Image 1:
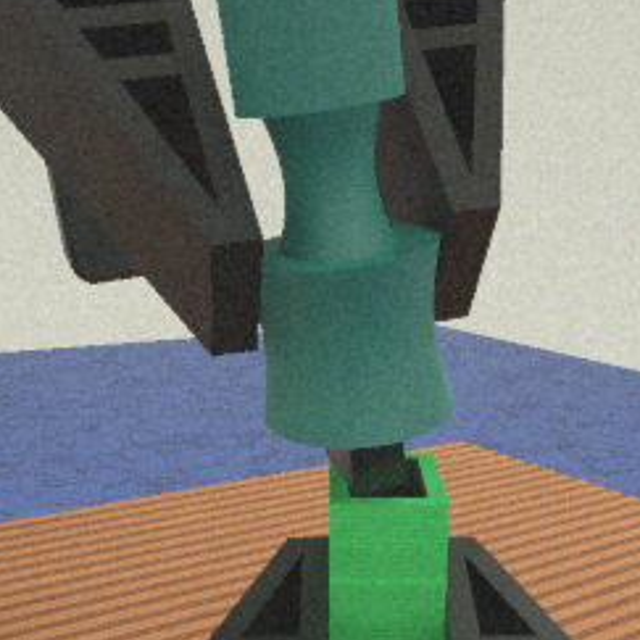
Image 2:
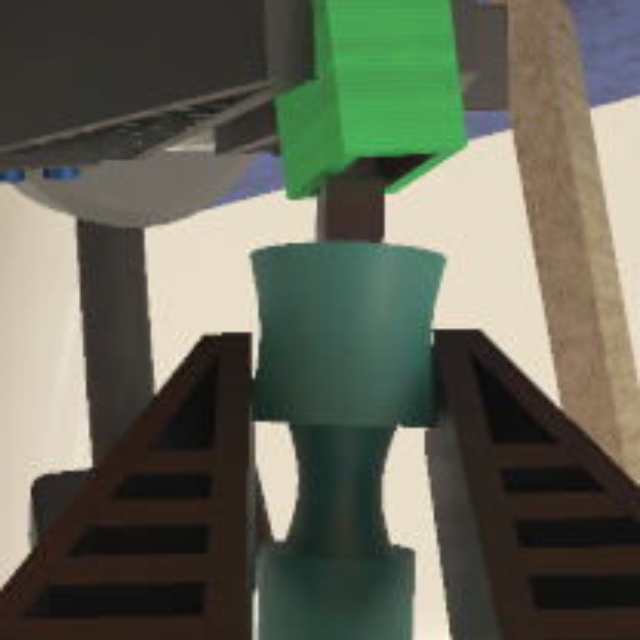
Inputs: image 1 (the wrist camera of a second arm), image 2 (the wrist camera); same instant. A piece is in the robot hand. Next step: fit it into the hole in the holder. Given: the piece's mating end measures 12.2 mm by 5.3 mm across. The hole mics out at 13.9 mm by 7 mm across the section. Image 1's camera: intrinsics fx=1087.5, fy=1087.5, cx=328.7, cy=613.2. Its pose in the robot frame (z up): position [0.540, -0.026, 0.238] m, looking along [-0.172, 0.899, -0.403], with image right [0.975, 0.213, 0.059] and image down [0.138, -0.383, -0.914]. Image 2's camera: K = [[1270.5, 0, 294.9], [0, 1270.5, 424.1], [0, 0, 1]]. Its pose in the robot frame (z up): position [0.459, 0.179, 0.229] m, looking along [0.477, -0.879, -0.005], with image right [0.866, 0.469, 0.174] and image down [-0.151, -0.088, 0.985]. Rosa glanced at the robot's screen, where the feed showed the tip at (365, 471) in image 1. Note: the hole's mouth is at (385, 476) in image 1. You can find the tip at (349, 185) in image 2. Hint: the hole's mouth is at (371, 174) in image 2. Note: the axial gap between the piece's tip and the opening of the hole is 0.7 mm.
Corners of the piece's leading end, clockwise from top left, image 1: (328, 459), (374, 449), (406, 485), (356, 496)
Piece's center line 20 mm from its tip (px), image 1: (340, 269)
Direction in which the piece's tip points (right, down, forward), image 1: [0.14, 0.87, 0.47]
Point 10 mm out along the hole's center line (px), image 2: (384, 281)
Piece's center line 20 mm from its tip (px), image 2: (342, 399)
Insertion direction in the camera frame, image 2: [-0.12, -0.99, 0.02]
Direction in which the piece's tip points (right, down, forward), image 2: [0.03, -1.00, -0.01]
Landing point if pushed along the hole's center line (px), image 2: (348, 178)
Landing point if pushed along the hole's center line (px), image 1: (365, 478)
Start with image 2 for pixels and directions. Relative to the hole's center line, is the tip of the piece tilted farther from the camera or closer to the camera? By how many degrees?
1° closer
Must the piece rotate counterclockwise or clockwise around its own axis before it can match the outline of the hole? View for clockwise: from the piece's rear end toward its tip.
Clockwise
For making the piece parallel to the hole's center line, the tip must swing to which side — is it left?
Yes
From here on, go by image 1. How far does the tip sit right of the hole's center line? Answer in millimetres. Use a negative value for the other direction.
-2
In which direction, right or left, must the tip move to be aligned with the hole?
Right
